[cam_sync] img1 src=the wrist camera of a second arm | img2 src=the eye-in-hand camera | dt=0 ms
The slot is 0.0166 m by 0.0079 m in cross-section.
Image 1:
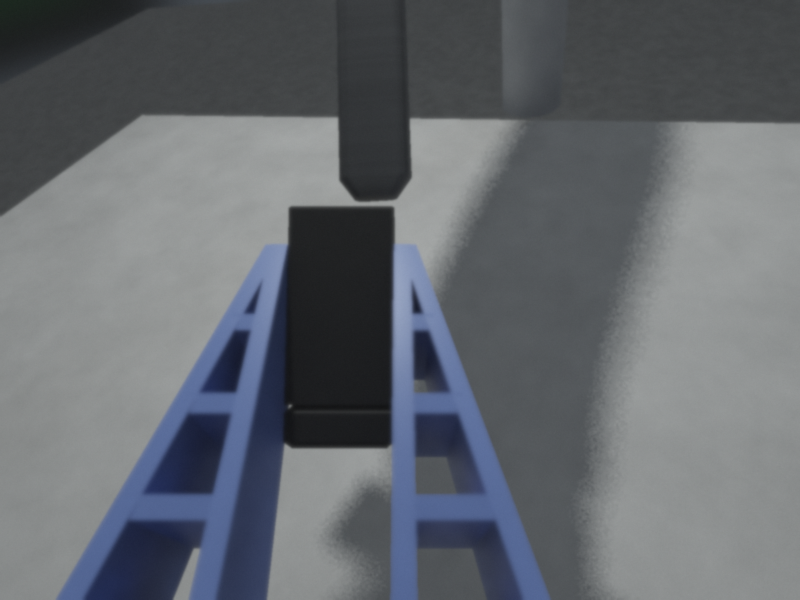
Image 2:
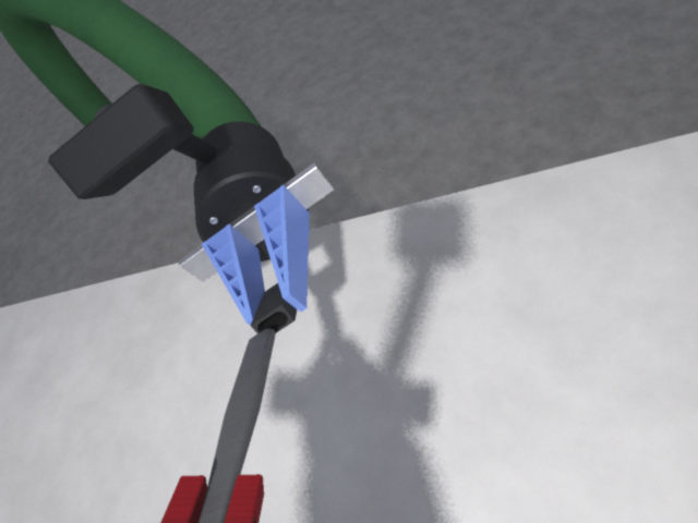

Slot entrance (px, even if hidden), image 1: x=344, y=213
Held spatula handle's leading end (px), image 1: x=376, y=198
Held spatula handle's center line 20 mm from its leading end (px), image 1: x=373, y=102
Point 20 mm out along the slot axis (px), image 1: x=346, y=115
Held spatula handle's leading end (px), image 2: x=262, y=334
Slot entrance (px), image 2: x=272, y=323
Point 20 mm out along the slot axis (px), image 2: x=266, y=344
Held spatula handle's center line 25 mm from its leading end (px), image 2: x=255, y=362
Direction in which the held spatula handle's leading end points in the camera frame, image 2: [-0.06, -0.31, 0.95]
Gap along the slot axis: 3.3 mm
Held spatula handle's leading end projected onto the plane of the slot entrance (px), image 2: x=264, y=331
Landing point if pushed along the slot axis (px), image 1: x=375, y=214
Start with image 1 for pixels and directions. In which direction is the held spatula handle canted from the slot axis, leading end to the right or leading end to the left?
Right
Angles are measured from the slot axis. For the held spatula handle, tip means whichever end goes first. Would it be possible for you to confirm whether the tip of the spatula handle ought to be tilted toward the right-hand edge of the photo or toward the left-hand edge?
It ought to be tilted toward the left-hand edge.
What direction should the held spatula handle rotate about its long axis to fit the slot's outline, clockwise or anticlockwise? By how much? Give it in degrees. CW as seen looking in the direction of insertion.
4.5 deg anticlockwise
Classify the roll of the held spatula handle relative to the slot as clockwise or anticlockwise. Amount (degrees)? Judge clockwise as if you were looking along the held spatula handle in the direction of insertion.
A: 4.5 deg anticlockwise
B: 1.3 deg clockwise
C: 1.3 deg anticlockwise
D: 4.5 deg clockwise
D
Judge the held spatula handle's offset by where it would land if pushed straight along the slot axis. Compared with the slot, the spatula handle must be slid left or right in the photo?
Left
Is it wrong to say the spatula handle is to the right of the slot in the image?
No
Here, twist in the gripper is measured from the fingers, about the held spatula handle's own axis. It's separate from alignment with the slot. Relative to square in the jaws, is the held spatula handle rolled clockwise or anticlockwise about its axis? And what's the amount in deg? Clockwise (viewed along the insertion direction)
30.6 deg anticlockwise
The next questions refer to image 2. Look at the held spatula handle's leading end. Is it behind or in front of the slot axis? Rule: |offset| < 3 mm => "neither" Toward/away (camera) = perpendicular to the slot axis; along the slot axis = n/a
Behind
